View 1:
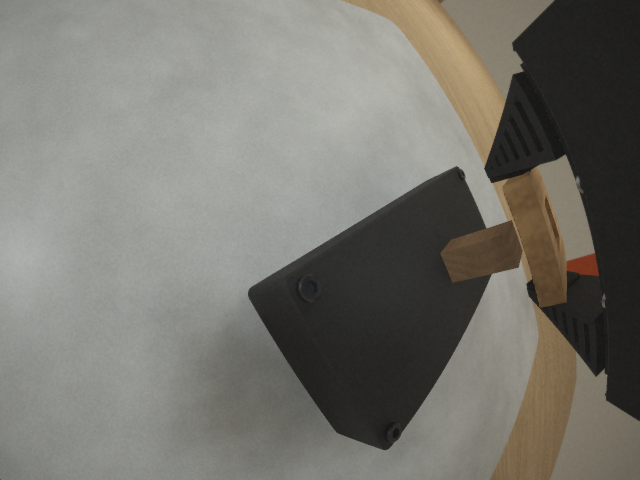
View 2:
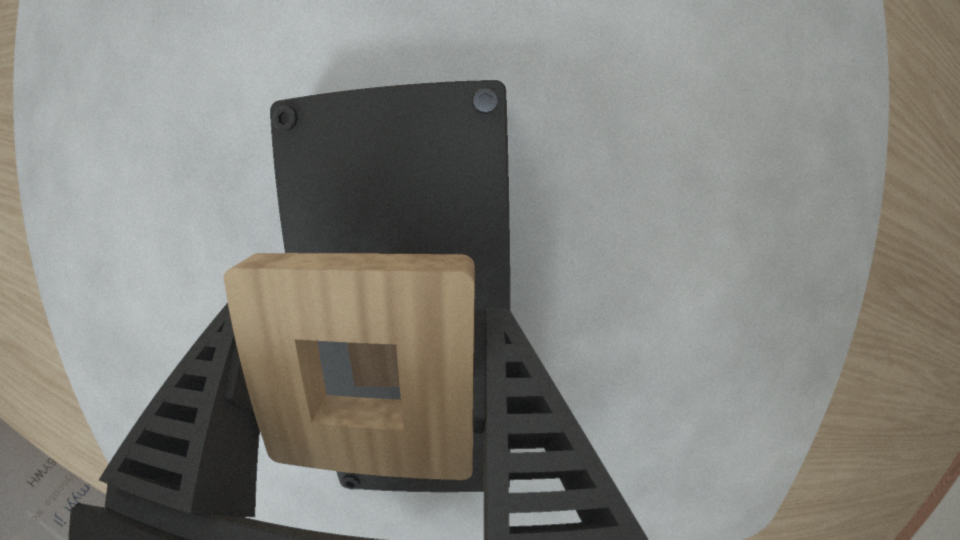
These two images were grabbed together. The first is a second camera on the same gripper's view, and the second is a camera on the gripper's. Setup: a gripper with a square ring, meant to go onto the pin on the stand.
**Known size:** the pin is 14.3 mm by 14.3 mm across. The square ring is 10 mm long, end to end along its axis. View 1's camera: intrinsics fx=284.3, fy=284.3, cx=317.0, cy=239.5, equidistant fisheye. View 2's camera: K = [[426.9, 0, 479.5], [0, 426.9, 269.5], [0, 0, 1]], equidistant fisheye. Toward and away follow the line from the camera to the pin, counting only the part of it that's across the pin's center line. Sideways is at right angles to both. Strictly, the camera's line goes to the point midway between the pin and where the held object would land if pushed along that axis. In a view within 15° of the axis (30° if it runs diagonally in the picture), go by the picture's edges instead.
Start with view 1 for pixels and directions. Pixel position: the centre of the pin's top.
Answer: (515, 242)
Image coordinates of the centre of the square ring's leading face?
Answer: (530, 230)
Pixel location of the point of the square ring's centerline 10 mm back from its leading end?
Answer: (552, 222)
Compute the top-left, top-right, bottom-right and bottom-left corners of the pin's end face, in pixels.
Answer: (511, 219), (522, 251), (518, 267), (507, 233)
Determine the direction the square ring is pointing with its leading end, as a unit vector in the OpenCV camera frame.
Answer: [-0.57, 0.27, 0.78]
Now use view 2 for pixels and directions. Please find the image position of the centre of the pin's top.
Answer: (380, 359)
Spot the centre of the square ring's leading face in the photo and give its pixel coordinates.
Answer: (362, 360)
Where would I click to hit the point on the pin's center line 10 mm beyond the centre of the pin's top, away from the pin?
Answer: (371, 384)
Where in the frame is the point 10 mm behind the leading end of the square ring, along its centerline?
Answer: (350, 386)
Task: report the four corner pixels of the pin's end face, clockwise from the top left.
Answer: (344, 330), (409, 330), (416, 386), (355, 386)
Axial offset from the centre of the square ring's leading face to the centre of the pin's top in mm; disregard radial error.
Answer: 6.8 mm
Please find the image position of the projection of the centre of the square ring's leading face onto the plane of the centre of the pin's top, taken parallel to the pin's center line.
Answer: (370, 344)
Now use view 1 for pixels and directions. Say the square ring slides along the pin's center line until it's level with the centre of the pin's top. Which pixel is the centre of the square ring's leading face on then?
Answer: (515, 234)
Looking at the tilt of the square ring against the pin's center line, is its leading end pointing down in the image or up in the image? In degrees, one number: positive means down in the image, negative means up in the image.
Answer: 0
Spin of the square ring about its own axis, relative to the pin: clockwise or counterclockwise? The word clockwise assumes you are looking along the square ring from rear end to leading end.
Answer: Clockwise
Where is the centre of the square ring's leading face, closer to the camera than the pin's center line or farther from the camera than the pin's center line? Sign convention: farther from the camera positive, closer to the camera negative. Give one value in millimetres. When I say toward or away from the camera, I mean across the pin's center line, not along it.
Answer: 3.0
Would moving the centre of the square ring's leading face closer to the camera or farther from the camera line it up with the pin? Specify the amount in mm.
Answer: 3.0 mm closer
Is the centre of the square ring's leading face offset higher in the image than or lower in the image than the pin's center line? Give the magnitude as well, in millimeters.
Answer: 3.1 mm higher
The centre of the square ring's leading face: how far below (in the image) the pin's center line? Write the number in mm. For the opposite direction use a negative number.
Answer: -3.1
